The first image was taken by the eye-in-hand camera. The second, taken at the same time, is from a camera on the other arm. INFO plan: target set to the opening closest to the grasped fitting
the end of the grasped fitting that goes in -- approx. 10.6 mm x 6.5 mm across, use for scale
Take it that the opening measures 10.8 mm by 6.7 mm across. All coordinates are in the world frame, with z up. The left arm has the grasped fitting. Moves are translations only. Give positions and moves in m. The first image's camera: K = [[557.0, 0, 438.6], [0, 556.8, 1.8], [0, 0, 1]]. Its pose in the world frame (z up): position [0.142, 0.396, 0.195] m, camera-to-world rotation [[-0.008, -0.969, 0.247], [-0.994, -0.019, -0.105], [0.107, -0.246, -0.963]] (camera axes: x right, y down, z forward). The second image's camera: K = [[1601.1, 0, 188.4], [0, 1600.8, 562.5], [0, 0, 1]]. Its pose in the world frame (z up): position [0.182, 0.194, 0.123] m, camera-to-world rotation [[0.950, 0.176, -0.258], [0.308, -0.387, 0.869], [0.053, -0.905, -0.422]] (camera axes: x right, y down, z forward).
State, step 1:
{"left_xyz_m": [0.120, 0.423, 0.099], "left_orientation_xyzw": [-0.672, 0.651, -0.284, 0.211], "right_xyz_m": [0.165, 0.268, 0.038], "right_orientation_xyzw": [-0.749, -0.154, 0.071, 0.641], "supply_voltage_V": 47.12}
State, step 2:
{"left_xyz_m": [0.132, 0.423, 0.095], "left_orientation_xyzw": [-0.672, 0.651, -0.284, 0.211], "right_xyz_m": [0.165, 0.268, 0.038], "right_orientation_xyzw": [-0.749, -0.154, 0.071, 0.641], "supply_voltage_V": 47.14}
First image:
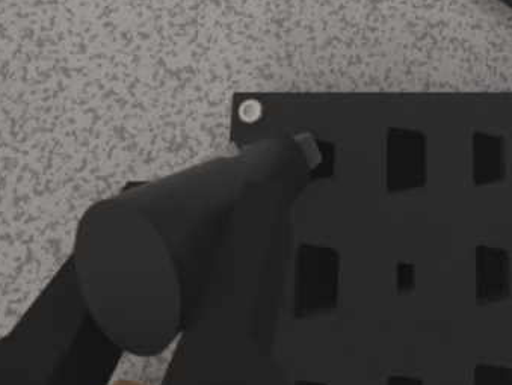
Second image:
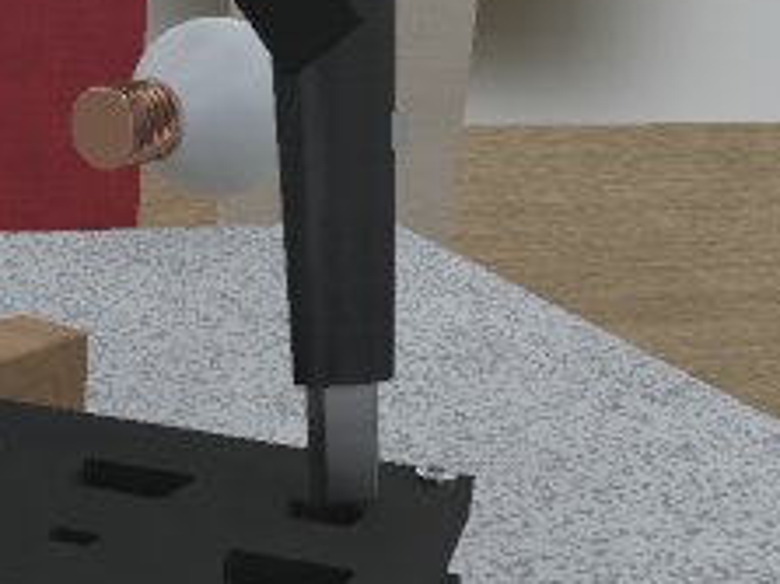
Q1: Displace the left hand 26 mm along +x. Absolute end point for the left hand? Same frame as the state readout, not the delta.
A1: [0.158, 0.423, 0.095]
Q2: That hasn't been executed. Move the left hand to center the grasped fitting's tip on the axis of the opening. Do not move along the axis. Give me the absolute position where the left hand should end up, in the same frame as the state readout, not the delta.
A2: [0.129, 0.419, 0.095]
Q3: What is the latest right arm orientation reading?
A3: [-0.749, -0.154, 0.071, 0.641]
